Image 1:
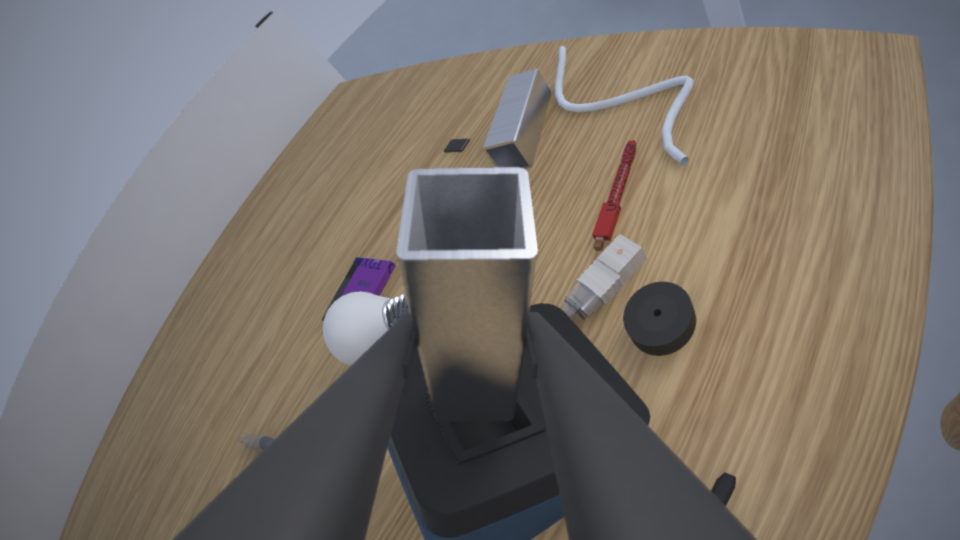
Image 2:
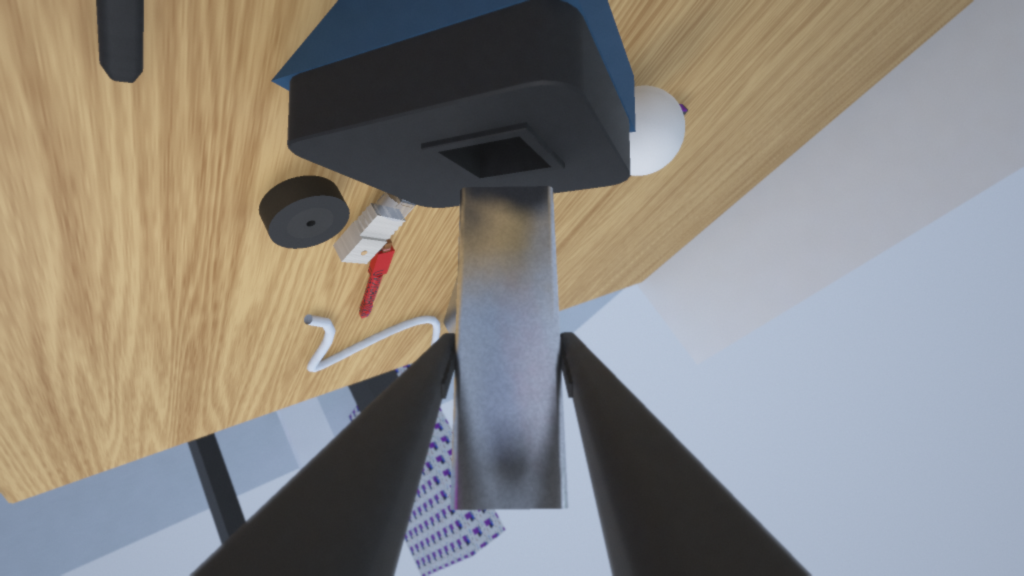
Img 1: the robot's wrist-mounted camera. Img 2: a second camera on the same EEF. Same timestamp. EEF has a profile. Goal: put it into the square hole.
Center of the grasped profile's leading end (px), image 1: [474, 385]
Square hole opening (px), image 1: [483, 410]
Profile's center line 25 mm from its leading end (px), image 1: [472, 354]
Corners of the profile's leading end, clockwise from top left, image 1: [437, 352], [511, 351], [514, 420], [434, 421]
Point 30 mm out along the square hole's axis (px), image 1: [483, 362]
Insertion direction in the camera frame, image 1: [0.01, 0.81, 0.58]
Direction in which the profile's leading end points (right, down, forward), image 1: [0.02, 0.64, 0.77]
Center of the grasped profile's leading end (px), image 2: [507, 210]
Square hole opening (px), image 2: [497, 159]
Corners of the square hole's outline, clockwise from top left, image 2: [437, 152], [519, 136], [551, 167], [479, 178]
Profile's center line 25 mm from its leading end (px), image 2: [507, 277]
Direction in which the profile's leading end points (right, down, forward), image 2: [-0.01, -0.94, 0.35]
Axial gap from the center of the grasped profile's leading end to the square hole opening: 18.8 mm
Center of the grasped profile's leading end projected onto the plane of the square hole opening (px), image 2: [507, 157]
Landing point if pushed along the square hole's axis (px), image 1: [474, 414]

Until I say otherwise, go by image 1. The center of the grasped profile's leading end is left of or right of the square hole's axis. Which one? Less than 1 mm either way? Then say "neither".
Left

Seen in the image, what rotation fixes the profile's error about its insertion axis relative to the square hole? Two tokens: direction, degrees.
anticlockwise 24

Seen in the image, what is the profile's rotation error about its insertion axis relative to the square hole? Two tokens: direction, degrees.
clockwise 24

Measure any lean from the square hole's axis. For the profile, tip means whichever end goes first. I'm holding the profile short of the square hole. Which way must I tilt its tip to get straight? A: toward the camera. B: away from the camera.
A

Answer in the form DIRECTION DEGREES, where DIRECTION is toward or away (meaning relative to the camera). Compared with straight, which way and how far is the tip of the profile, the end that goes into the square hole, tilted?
away 15

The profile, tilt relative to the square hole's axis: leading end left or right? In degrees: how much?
0°

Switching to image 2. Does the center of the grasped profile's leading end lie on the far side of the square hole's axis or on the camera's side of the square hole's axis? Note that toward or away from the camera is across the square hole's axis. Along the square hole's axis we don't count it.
Camera's side

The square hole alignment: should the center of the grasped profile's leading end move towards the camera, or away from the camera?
Away
